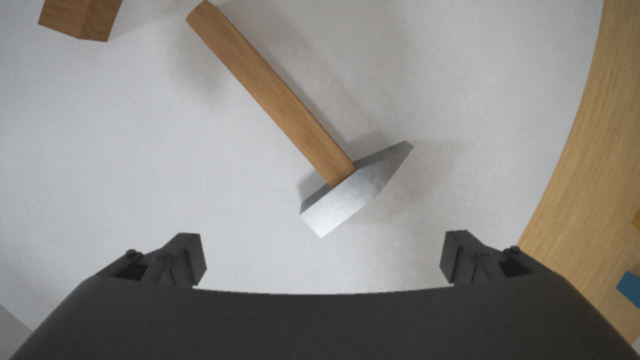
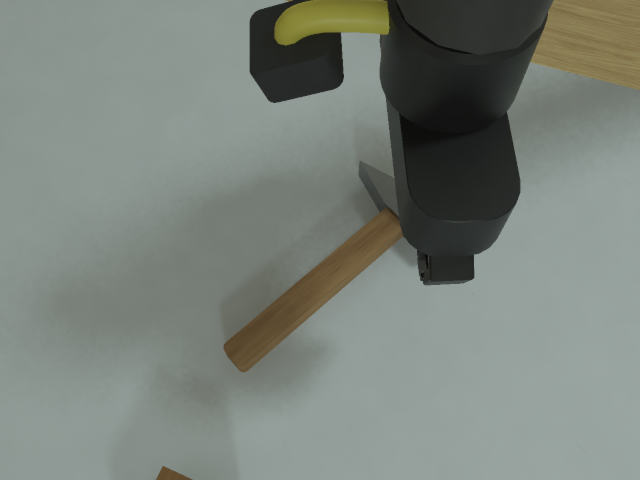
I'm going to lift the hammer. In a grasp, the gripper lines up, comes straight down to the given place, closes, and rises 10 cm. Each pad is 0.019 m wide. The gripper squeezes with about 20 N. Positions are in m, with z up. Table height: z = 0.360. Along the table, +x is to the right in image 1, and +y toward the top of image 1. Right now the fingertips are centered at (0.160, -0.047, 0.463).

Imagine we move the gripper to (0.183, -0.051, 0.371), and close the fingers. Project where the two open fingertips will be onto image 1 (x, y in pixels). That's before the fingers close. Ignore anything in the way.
(278, 193) and (425, 191)

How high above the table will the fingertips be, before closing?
0.011 m

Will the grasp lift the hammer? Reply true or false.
true

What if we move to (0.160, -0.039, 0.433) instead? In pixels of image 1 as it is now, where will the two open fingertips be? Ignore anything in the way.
(220, 211) and (425, 209)

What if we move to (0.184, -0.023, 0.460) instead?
(249, 201) and (493, 197)
